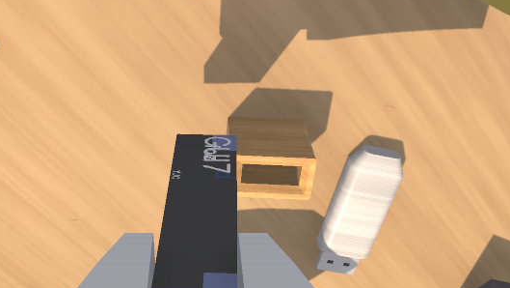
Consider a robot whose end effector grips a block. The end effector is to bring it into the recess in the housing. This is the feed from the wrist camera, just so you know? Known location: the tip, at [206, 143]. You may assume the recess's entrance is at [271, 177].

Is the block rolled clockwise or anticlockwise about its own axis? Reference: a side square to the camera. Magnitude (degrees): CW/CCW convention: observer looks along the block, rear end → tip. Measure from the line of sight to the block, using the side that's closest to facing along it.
anticlockwise, 4 deg
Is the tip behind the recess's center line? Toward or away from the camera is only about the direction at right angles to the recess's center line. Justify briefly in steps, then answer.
Tip at [206, 143], recess at [271, 177]
Gap along the axis ≈ 0.6 mm
Pushed straight in, it lands at [206, 142]
Its miss has a component of 43.8 px toward the viewer
Scale that way ≈ 3.11 px/mm
Offset = 43.8 / 3.11 = 14.1 mm
So: no
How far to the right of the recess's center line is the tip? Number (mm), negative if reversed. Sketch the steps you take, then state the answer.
Tip at [206, 143], recess at [271, 177]
Gap along the axis ≈ 0.6 mm
Pushed straight in, it lands at [206, 142]
Its miss has a component of 60.2 px to the left
Scale that way ≈ 3.47 px/mm
Offset = 60.2 / 3.47 = 17.3 mm
So: -17.3
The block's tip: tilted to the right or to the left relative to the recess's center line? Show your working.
Tip at [206, 143]
50 mm back along its center line: [198, 245]
If it were straight, that would be at [210, 243]
The difference has a component of 11.6 px to the left
At about 4.51 px/mm, that's 11.6 / 4.51 = 2.6 mm
Its rear end leans asin(2.6 / 50) = 3° that way, so its tip points to the right
So: right
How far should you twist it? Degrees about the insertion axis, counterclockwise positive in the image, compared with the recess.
-3
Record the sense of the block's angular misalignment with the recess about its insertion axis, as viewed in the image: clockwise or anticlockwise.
anticlockwise
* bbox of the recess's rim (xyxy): [240, 166, 302, 188]
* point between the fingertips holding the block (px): [195, 259]
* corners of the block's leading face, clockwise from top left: [176, 133], [236, 134], [236, 153], [177, 151]
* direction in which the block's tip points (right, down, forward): [0.05, -0.60, 0.80]
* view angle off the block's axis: 26 deg
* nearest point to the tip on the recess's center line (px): [271, 178]
